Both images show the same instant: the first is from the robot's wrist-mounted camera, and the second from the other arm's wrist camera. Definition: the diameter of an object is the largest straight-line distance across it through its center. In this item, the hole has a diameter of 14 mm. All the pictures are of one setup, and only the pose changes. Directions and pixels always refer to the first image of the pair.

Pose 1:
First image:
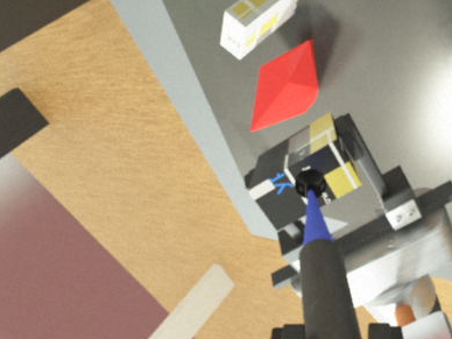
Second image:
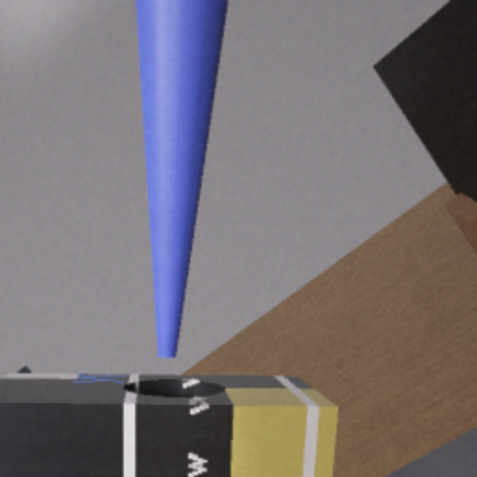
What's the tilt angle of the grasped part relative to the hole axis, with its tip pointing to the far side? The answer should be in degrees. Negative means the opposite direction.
-3
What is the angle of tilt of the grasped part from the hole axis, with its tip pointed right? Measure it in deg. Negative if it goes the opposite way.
-3
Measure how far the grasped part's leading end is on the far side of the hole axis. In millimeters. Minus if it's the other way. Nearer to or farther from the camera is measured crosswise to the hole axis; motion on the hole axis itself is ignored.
2.1
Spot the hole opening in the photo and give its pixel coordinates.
(310, 184)

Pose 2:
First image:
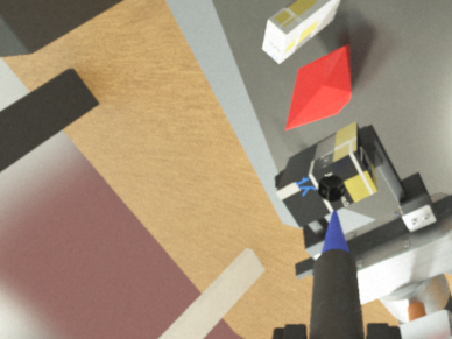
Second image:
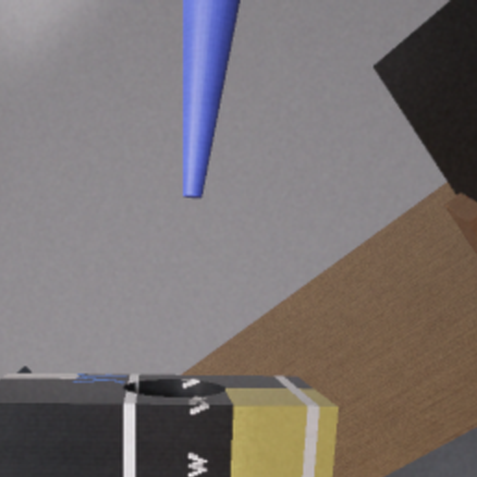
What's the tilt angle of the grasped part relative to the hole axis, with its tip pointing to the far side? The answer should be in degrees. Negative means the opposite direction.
5
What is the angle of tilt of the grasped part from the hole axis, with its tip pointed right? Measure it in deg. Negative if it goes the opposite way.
-2
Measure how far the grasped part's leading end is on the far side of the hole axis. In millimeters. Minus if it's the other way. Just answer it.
0.7
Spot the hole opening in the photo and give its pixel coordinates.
(331, 188)

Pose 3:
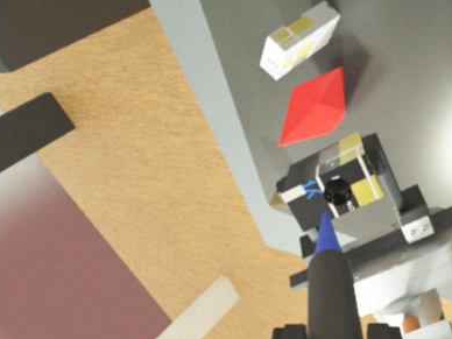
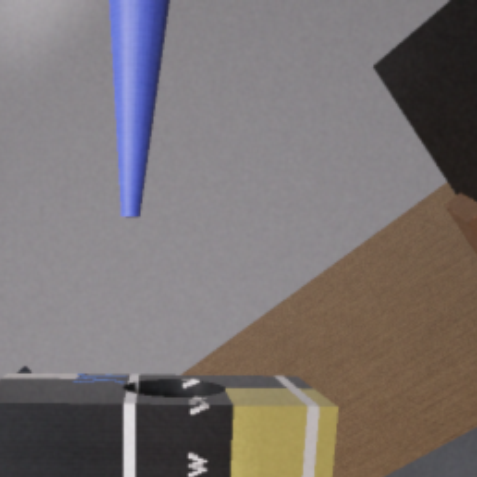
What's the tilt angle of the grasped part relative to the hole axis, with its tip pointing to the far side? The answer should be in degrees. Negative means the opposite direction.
0
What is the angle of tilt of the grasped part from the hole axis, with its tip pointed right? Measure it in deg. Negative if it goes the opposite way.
-2
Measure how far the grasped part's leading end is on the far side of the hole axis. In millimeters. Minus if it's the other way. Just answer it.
2.1
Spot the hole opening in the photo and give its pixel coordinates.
(337, 192)

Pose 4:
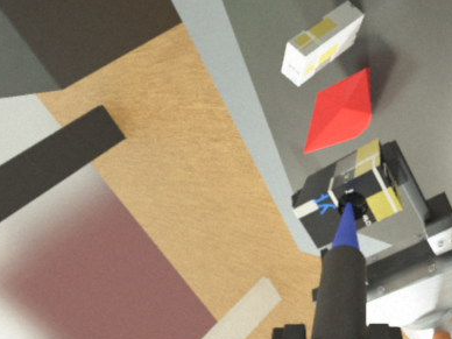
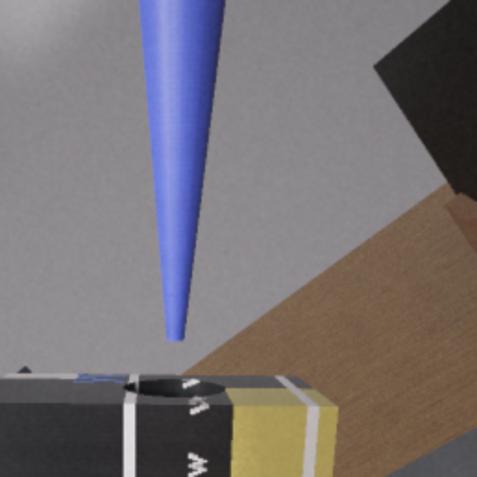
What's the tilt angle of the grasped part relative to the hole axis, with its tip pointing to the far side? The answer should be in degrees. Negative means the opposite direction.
-2
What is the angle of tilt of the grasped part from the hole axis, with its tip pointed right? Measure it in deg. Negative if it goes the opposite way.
-1
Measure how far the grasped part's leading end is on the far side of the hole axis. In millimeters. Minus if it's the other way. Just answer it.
-2.7
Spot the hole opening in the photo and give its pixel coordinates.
(352, 206)

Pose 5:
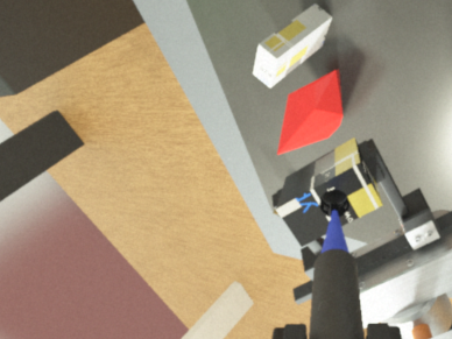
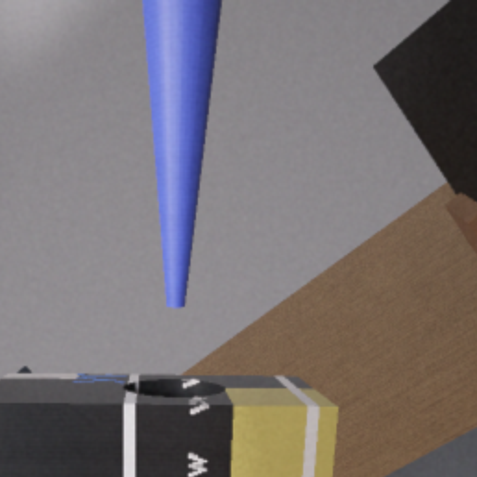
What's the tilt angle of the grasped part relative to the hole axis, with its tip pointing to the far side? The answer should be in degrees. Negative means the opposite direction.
0
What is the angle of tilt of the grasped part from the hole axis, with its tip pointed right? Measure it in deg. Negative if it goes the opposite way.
0
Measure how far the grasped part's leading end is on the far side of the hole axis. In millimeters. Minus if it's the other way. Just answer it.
0.0
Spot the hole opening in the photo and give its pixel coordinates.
(334, 204)

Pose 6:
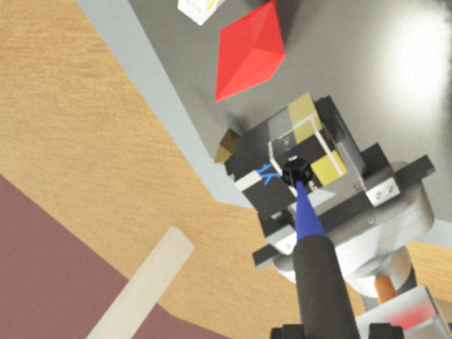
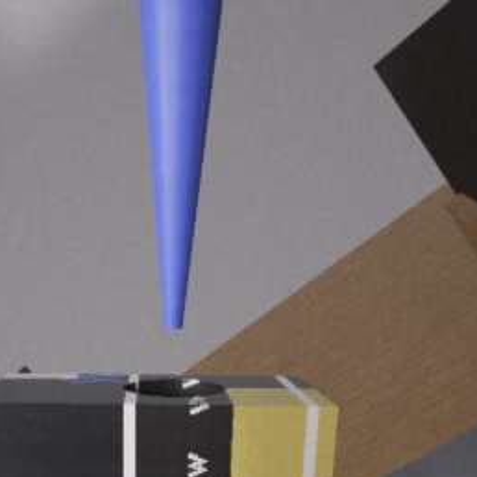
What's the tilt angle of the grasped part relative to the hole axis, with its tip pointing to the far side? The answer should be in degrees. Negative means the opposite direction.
0
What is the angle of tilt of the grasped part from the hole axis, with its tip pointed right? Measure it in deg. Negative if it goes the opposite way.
0
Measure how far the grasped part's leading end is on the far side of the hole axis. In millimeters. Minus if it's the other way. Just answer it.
0.8
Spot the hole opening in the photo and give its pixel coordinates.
(297, 173)
